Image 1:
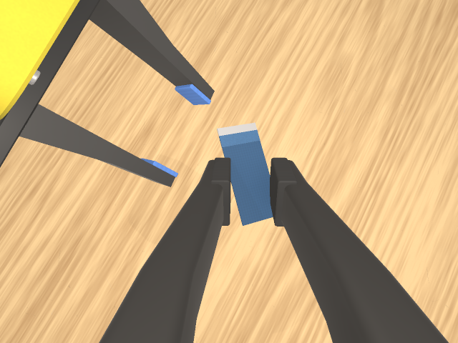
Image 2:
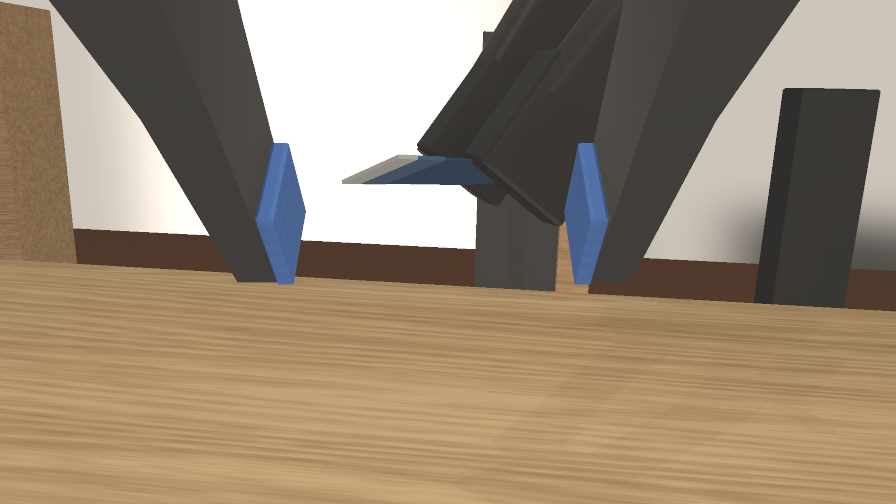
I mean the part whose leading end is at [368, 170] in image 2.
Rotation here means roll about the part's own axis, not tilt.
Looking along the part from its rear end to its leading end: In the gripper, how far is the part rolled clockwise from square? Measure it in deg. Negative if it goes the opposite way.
+19
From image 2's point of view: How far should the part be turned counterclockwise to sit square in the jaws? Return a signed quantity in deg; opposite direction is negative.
-19
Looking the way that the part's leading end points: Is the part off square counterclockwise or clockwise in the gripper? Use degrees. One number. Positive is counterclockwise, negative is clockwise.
-19
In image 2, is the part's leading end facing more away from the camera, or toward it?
toward
